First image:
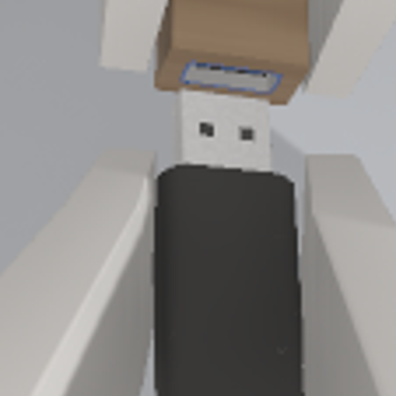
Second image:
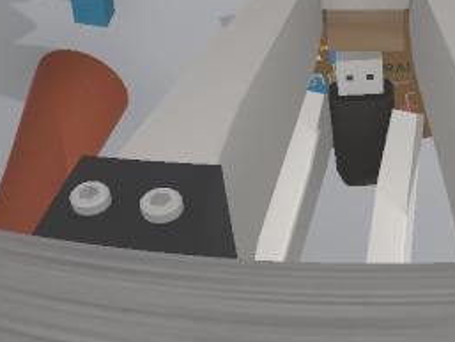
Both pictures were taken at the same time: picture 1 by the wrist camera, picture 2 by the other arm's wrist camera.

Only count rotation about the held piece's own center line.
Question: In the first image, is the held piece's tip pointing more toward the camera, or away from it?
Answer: Away

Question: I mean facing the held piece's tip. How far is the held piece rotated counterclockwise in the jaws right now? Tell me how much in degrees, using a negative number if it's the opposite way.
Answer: +18
